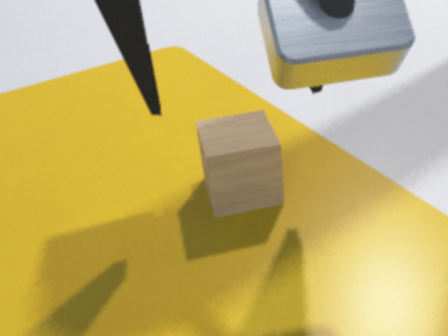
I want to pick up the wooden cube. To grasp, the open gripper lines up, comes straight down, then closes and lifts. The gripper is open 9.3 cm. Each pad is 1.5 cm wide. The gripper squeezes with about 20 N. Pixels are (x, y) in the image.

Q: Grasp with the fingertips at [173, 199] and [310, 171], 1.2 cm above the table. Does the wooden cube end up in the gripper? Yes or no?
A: Yes
